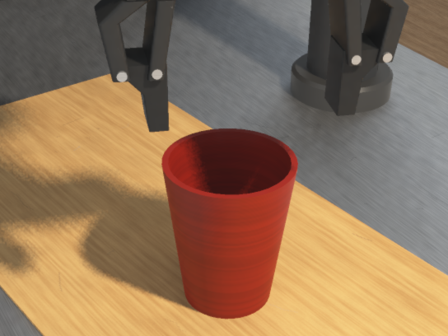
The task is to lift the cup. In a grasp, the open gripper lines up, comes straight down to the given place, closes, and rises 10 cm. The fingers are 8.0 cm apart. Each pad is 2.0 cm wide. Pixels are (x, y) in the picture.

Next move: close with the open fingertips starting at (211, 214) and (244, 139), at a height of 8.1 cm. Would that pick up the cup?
Yes.
